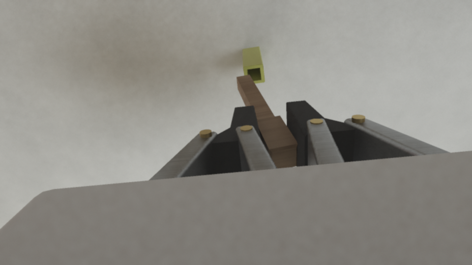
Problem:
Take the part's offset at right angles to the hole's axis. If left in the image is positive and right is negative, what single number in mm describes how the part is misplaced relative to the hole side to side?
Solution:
+7.6 mm
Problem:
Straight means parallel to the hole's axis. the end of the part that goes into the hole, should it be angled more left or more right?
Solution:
right
